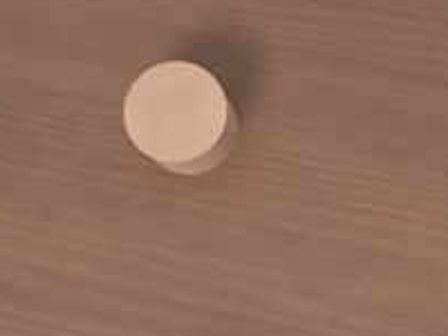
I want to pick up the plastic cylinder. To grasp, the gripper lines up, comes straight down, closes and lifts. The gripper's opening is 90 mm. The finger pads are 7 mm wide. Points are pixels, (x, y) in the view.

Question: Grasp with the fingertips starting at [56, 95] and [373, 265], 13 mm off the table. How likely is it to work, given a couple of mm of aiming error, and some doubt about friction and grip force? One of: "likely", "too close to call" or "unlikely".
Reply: too close to call
